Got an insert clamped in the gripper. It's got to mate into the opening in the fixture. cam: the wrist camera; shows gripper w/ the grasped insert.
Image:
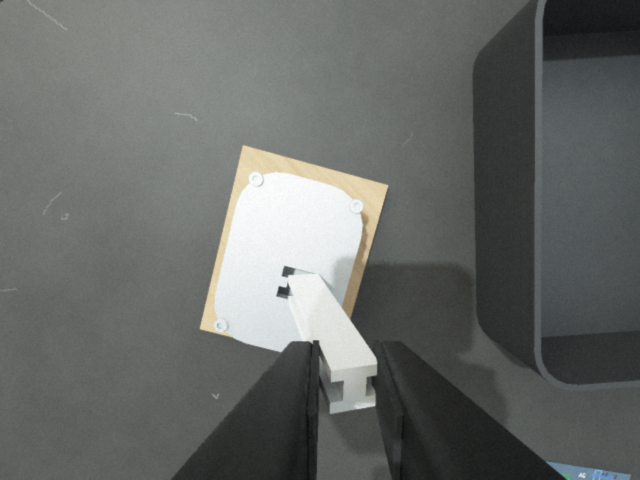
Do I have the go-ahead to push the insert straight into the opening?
No. Swing the insert's back end 14 deg left and 10 deg up in the image, pivoting on its tip. Roll it 15 deg clockwise, as seen from its back end. Shift the insert 3.3 mm left and 0.8 mm up in the image. Then push it straight in.
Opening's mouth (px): (295, 285)
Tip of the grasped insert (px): (303, 288)
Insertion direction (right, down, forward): [-0.02, -0.11, 0.99]
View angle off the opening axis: 13 deg
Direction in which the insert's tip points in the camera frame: [-0.26, -0.27, 0.93]
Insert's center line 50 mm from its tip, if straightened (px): (294, 330)
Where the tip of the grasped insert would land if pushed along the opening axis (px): (303, 287)
